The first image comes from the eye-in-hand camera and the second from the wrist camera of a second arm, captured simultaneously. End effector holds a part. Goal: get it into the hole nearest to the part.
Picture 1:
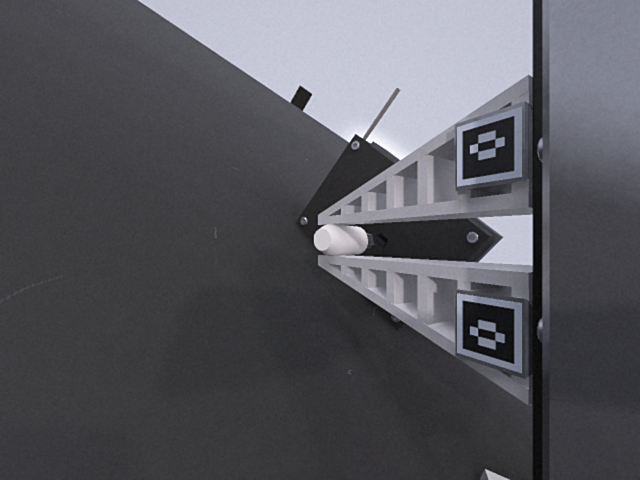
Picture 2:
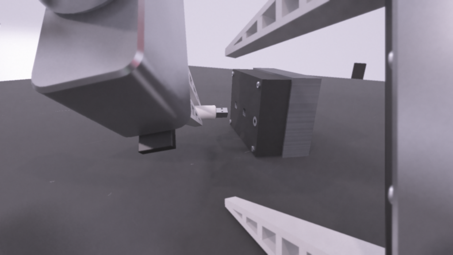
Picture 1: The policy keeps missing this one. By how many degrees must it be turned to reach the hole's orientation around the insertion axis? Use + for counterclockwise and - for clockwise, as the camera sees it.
38°
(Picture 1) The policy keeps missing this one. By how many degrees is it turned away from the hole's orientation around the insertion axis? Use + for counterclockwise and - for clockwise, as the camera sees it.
-38°
